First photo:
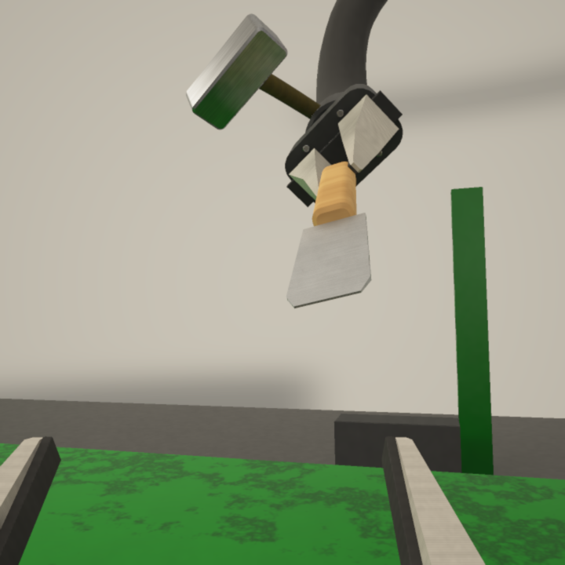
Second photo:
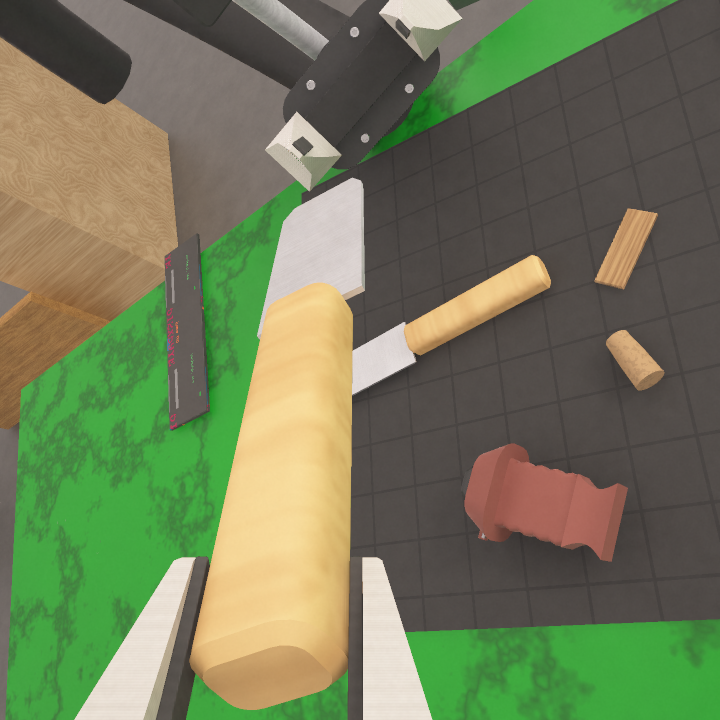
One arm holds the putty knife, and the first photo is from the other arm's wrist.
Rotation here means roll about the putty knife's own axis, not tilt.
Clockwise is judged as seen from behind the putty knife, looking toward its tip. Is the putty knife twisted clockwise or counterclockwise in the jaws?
counterclockwise
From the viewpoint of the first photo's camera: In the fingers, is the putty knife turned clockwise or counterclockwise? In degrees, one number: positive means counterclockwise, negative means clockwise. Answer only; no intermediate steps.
-29
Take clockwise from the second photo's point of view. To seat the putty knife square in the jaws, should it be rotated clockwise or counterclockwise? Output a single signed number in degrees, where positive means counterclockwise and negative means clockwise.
-29
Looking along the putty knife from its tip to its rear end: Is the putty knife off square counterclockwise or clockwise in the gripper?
clockwise
